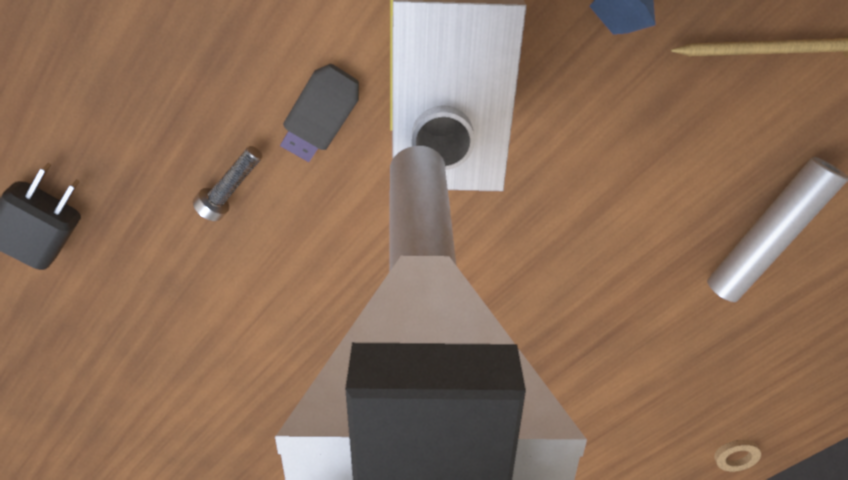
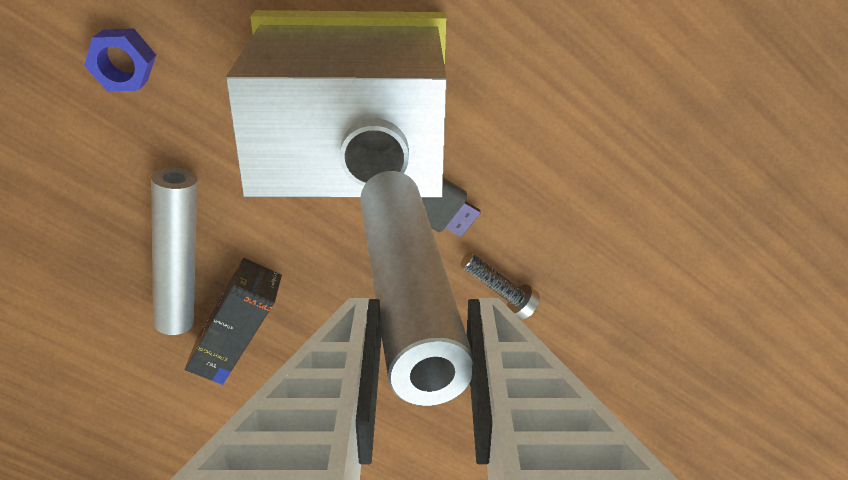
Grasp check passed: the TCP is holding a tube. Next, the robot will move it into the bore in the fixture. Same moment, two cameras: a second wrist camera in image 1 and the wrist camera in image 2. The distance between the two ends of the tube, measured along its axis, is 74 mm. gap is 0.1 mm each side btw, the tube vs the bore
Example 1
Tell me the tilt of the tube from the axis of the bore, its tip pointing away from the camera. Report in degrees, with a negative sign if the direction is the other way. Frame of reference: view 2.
3
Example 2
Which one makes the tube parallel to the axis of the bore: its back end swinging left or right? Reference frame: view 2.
Left
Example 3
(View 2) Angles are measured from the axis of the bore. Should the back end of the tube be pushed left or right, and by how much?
Left, 7°
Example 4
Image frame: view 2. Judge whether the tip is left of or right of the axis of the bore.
Right
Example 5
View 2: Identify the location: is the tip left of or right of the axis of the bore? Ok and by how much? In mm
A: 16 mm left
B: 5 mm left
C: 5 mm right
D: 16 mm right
C
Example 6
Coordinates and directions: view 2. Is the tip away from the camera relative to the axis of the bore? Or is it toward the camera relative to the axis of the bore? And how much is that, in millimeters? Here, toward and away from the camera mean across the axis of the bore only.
8 mm away
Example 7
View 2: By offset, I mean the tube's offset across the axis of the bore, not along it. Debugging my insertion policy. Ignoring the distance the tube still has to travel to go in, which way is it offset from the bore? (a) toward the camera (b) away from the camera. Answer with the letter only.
b
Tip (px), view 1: (417, 169)
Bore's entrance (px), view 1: (443, 142)
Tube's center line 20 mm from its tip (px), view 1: (419, 210)
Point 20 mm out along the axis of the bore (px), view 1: (445, 172)
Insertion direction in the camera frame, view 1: [-0.01, -0.57, 0.82]
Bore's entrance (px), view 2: (374, 157)
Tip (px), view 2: (390, 198)
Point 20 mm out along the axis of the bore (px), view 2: (371, 191)
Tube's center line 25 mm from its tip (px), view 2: (401, 243)
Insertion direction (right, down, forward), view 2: [-0.03, -0.54, 0.84]
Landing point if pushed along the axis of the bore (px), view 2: (390, 182)
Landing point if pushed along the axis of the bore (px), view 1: (417, 154)
